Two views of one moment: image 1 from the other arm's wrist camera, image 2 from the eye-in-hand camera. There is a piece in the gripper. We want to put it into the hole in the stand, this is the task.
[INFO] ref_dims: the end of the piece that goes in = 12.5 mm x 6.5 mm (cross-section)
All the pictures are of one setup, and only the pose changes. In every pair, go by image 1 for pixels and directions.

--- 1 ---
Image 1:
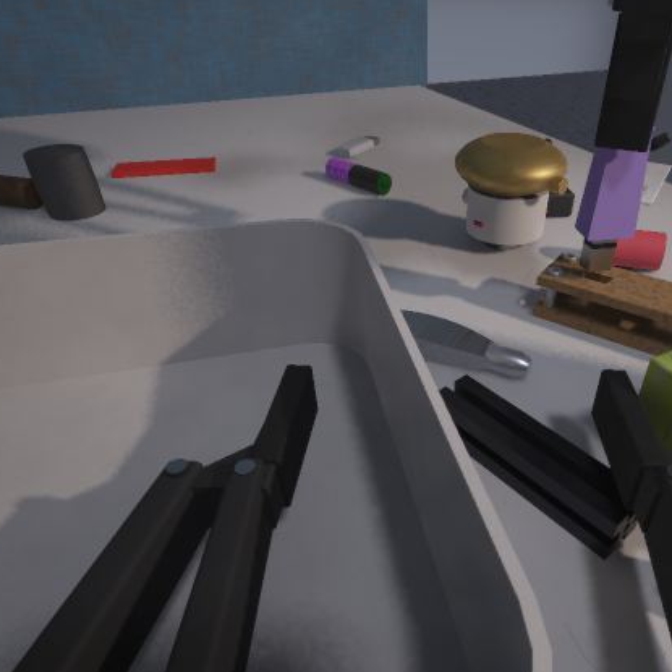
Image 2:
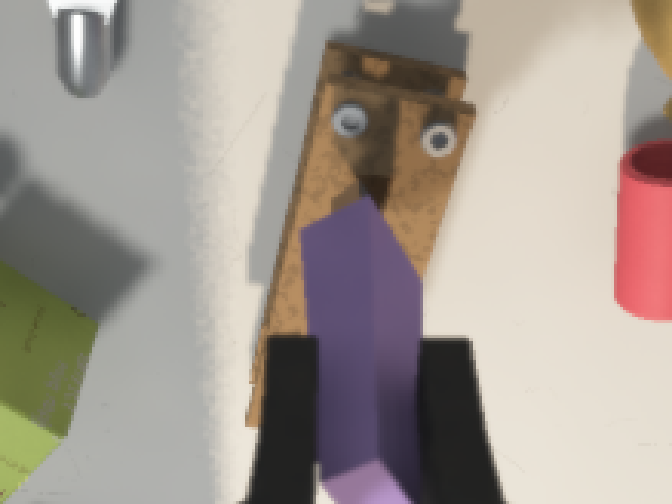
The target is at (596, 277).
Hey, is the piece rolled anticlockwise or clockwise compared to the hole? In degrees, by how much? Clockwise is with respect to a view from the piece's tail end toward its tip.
Anticlockwise, 43 deg
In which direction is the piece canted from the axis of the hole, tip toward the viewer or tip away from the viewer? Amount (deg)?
0 deg
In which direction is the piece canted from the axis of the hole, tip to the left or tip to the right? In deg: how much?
0 deg
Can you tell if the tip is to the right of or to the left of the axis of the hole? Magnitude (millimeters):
Left, 1 mm
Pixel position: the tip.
(596, 267)
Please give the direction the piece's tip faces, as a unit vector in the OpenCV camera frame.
[-0.02, 0.79, 0.61]

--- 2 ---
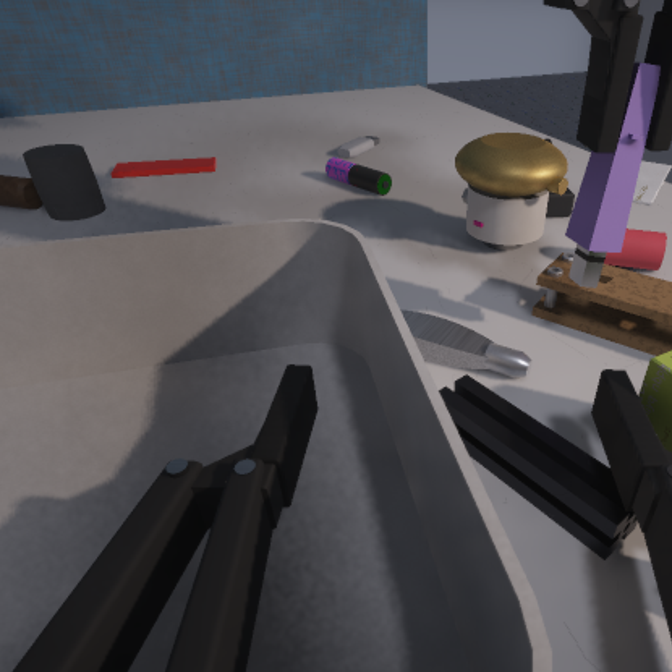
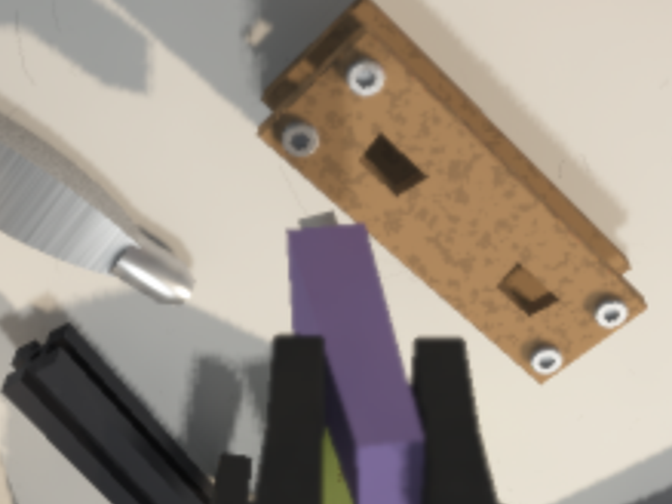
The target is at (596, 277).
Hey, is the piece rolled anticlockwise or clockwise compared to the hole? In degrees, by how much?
Clockwise, 44 deg
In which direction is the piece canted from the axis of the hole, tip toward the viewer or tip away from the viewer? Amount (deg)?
Toward, 10 deg
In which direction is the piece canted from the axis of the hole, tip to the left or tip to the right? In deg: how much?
Left, 3 deg
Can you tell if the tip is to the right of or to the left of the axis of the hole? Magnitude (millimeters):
Left, 5 mm
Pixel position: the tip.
(581, 282)
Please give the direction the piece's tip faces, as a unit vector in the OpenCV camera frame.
[-0.13, 0.86, 0.49]

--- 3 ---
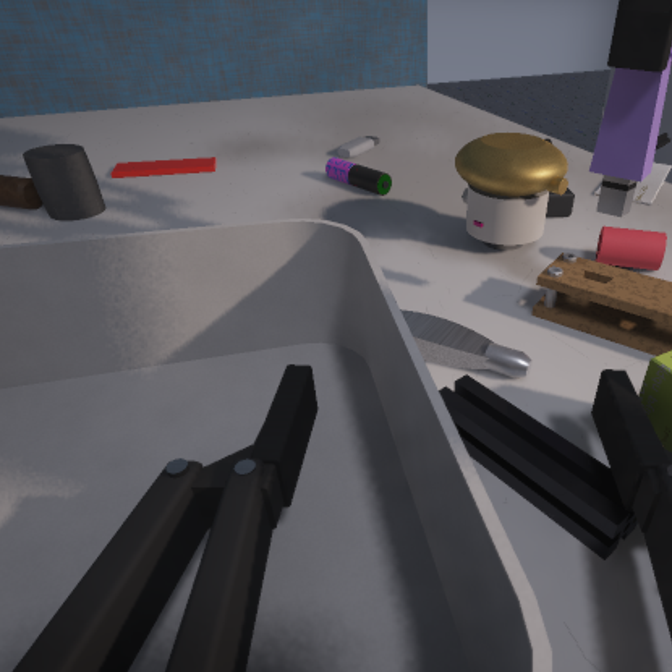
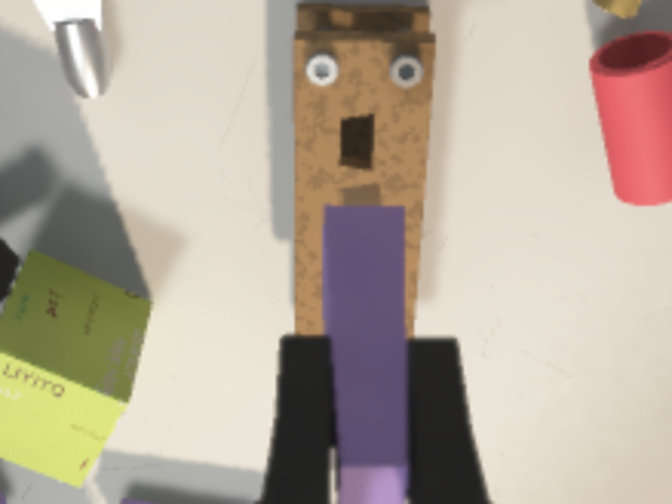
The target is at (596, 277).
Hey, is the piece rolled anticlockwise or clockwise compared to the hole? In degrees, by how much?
0 deg
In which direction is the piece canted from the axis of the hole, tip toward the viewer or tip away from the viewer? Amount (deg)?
0 deg
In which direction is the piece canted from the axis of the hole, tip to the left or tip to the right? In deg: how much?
0 deg
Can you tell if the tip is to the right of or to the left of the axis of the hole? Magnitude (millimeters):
0 mm
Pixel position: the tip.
(611, 212)
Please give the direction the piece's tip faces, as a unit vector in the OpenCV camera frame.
[-0.02, 0.79, 0.61]

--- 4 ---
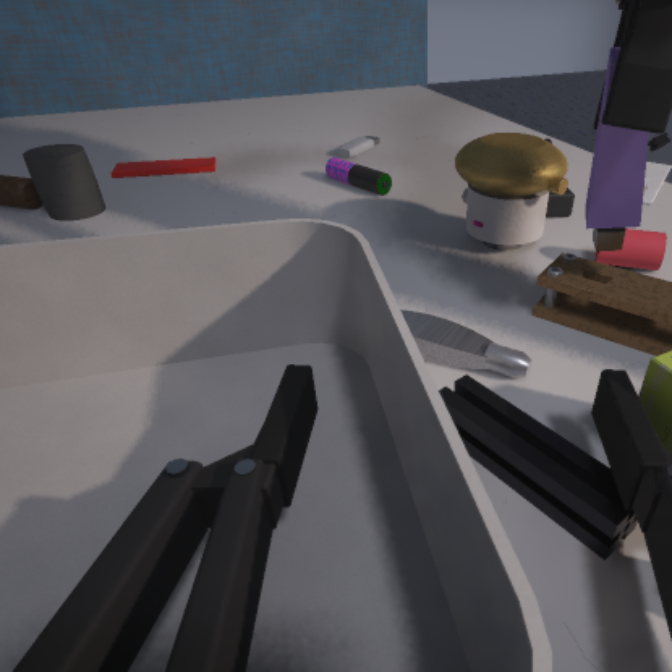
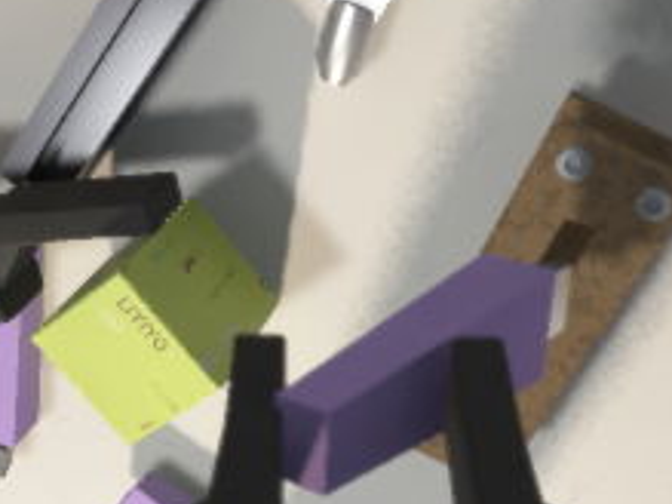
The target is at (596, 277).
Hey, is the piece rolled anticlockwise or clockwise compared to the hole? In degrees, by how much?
Anticlockwise, 23 deg
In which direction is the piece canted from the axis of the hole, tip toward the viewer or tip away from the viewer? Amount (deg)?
Away, 22 deg
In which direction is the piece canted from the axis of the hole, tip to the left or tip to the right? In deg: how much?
Right, 4 deg
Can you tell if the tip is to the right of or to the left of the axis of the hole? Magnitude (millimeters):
Right, 2 mm
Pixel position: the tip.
(608, 245)
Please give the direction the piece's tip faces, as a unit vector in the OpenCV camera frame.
[0.17, 0.54, 0.83]

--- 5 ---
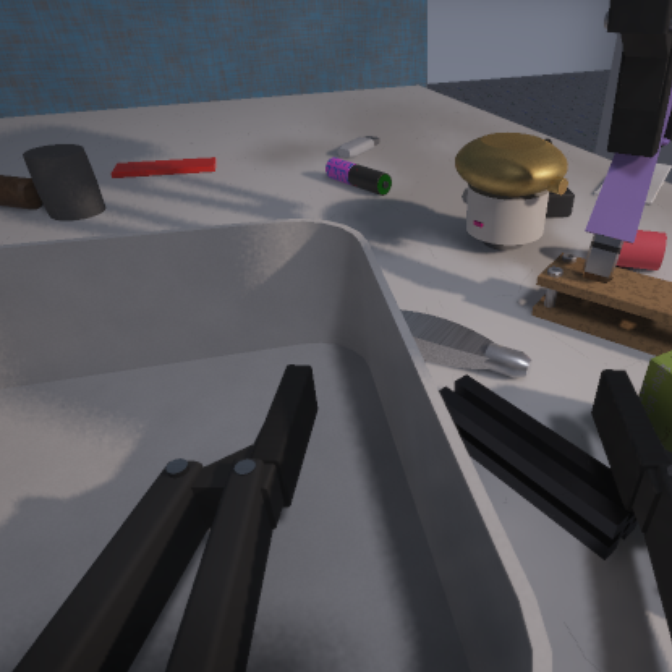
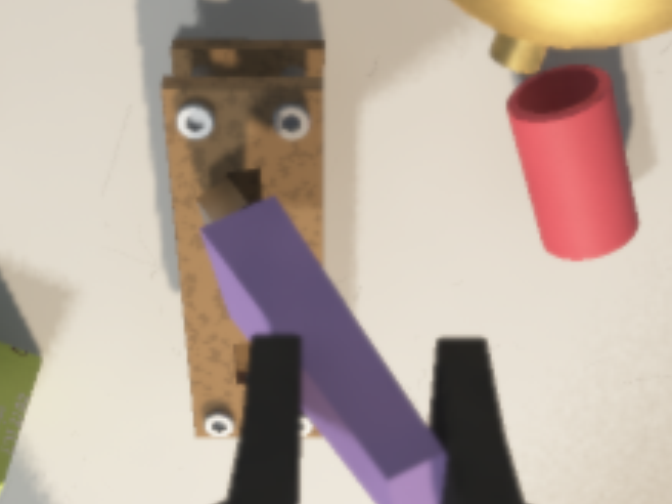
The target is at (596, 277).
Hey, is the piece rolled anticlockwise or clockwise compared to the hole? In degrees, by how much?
Anticlockwise, 12 deg
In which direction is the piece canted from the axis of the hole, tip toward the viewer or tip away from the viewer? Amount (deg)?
Toward, 24 deg
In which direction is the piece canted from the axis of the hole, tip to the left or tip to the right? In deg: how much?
Left, 6 deg
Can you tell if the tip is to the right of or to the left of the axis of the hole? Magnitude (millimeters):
0 mm
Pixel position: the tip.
(596, 274)
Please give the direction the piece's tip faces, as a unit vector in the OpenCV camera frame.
[-0.25, 0.93, 0.28]

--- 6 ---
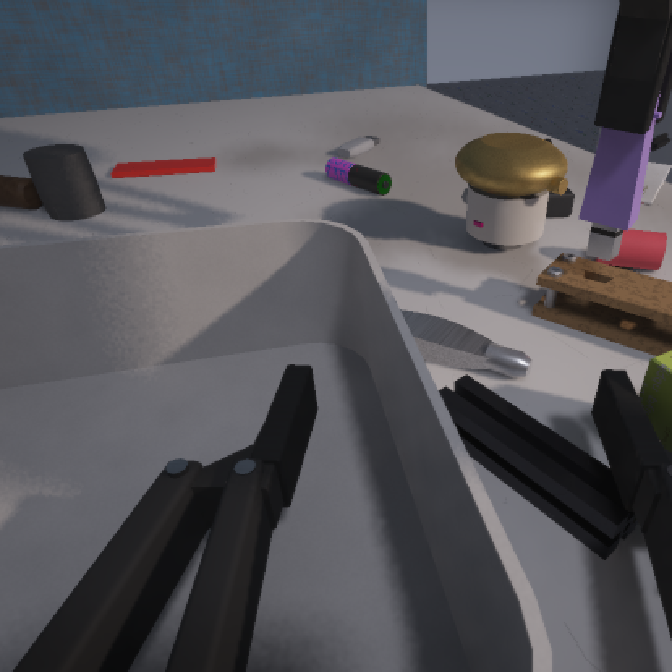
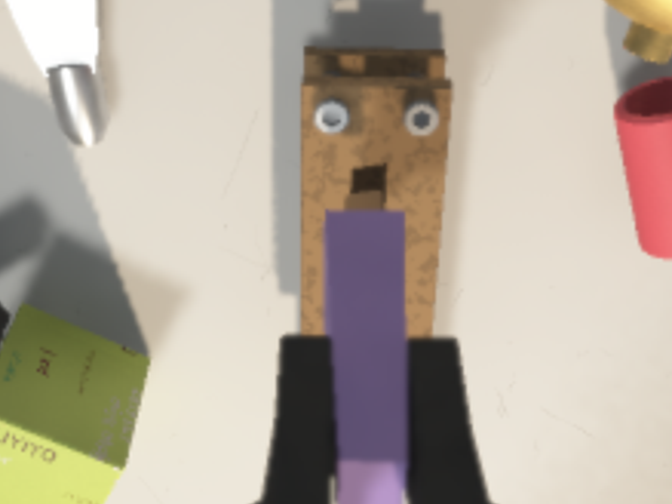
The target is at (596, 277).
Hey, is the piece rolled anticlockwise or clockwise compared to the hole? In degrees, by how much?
0 deg
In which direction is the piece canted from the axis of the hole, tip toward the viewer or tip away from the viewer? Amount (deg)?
0 deg
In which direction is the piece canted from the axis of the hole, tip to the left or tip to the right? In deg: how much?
0 deg
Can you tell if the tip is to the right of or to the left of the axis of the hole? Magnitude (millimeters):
Left, 1 mm
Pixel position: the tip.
(600, 255)
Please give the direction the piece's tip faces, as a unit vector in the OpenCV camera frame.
[-0.02, 0.79, 0.62]
